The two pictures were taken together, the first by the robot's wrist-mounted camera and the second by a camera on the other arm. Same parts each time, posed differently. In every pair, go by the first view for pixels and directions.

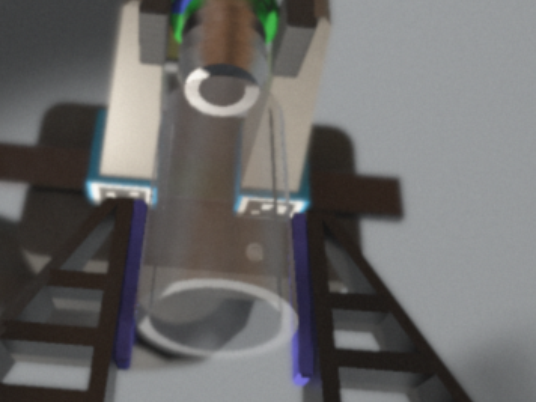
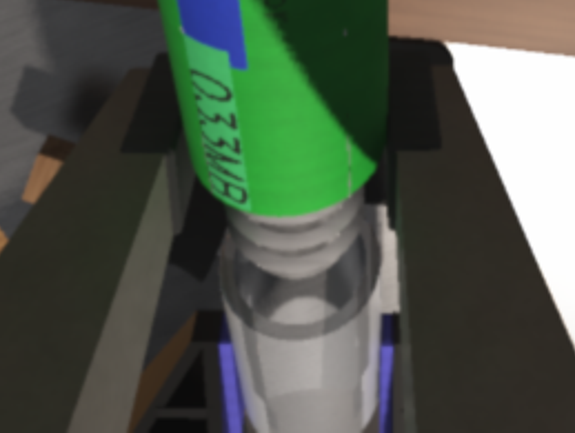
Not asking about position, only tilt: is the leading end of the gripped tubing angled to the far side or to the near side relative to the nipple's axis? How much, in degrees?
0°
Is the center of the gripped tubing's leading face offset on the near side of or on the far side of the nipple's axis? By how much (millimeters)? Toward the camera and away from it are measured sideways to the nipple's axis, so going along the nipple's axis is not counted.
0.1 mm to the far side
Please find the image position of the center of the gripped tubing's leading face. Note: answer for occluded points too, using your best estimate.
[221, 119]
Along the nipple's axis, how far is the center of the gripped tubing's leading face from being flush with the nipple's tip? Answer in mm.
6.0 mm

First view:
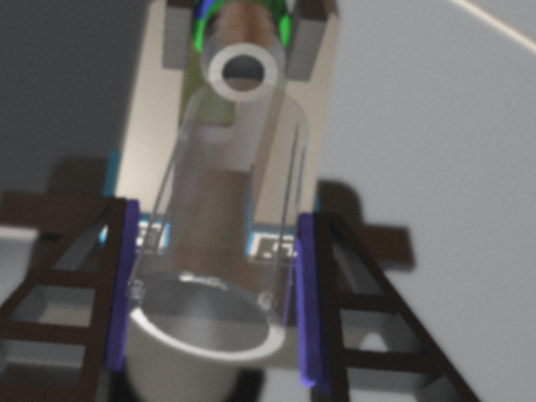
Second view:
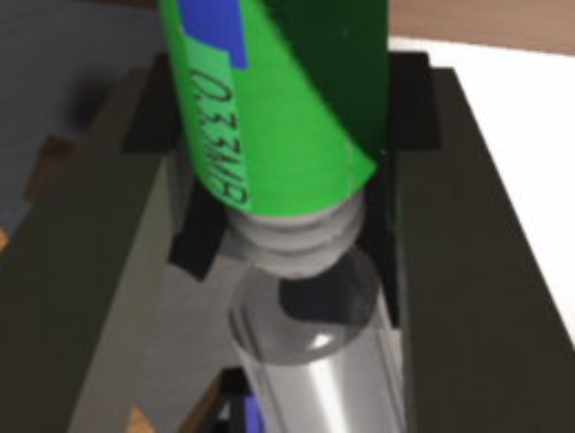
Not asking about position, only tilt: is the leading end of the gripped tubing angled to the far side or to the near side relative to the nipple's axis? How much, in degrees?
10° to the near side
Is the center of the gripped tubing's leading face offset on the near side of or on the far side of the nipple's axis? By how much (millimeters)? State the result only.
0.0 mm
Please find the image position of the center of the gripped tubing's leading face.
[246, 123]
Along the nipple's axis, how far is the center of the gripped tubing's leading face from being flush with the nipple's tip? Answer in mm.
14.3 mm

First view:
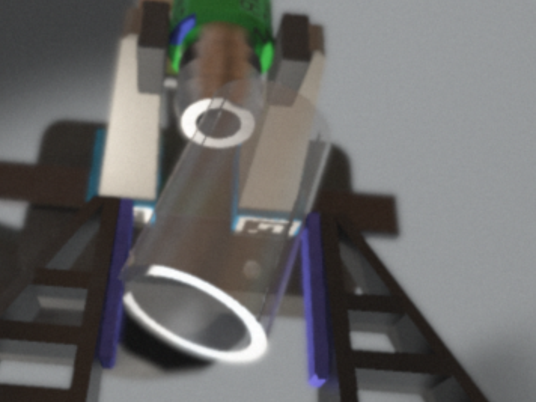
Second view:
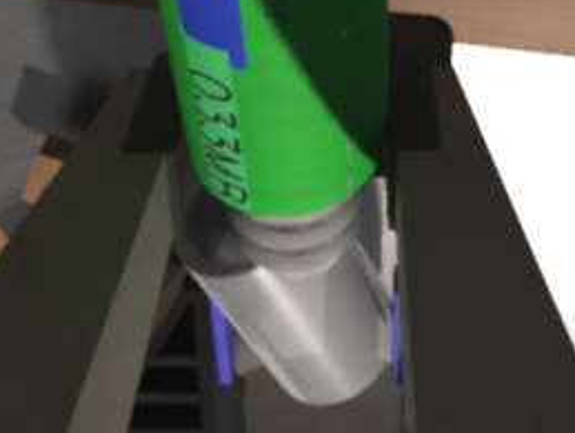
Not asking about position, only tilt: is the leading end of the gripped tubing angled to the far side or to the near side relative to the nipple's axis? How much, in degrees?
0°
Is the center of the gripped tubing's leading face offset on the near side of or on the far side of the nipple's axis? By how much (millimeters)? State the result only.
5.4 mm to the near side
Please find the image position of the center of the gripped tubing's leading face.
[269, 124]
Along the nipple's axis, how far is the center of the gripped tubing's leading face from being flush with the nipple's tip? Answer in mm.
4.8 mm

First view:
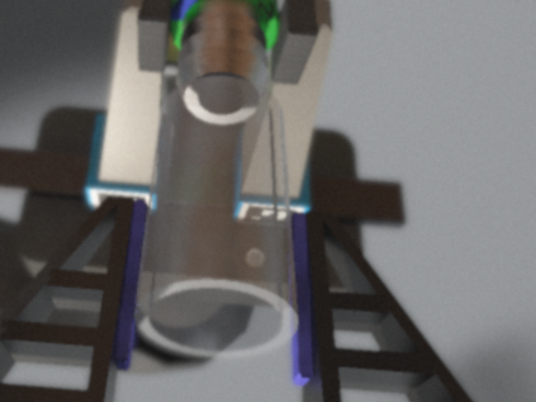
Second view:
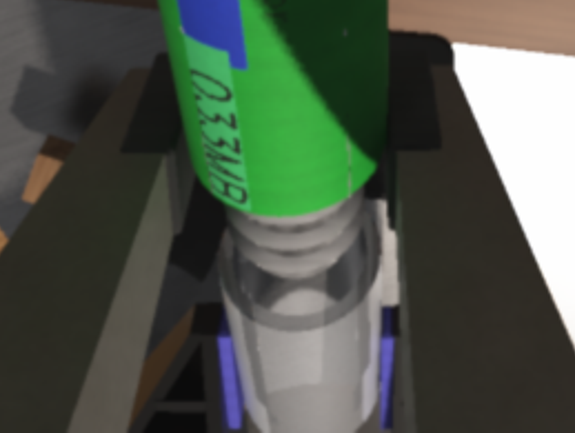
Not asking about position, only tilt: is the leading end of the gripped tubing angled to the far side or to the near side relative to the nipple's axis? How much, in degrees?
0°
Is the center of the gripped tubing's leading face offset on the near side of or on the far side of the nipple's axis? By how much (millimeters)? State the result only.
0.0 mm
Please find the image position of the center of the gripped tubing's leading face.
[221, 119]
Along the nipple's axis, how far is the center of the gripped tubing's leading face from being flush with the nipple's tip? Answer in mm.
4.2 mm

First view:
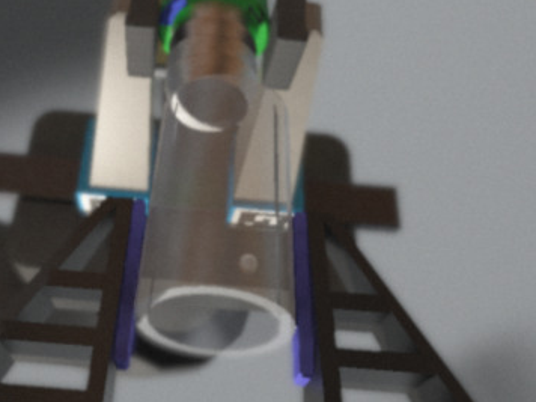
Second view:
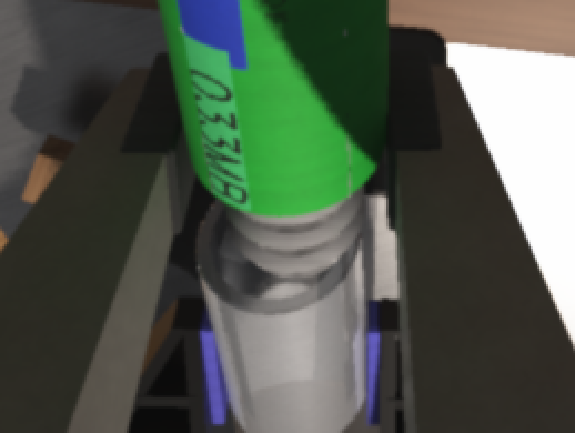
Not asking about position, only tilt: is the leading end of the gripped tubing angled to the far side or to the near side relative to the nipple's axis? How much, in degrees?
3° to the near side
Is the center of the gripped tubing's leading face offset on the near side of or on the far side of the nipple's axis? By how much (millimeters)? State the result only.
0.5 mm to the near side
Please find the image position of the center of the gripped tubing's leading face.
[225, 115]
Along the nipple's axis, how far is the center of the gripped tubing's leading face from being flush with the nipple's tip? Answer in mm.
2.3 mm

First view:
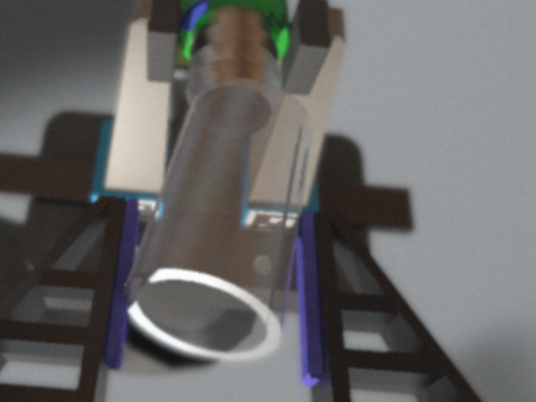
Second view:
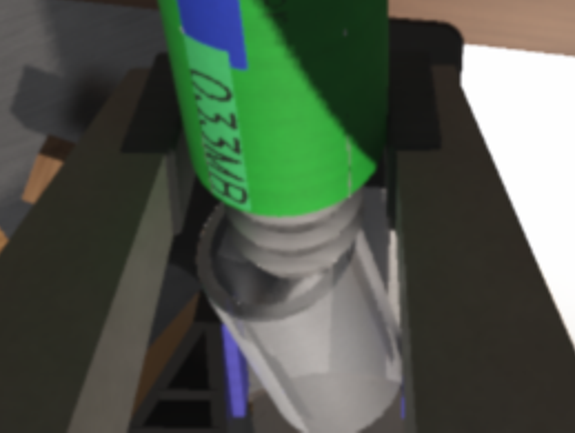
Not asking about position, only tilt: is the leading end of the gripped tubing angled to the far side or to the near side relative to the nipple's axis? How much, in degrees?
2° to the far side
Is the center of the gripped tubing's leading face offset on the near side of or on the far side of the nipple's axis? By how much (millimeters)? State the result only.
0.3 mm to the far side
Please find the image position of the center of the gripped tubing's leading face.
[250, 123]
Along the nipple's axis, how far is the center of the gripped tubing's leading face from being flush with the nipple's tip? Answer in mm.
1.9 mm
